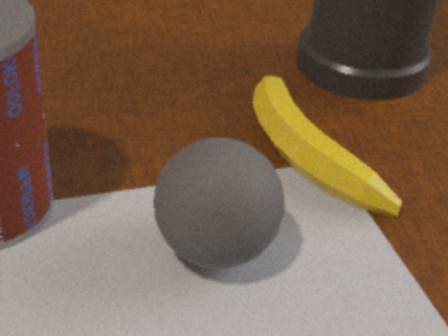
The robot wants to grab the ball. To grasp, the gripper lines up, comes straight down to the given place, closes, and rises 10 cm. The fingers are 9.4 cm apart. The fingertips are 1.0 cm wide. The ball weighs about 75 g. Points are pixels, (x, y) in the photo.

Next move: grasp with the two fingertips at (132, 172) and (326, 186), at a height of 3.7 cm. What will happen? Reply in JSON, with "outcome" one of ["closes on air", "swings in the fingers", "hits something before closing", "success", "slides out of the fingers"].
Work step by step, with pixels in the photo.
Way in: clear.
The fingers overlap it by 2.5 cm from their tips.
Width at the pads: 5.8 cm
Once gripped, the pads press on it about 20° from head-on.
Weight: about 75 g
Center of mass: (218, 203), 1.1 cm horizontally from the middle of where it's gripped
The pads can hold that.
Answer: {"outcome": "success"}
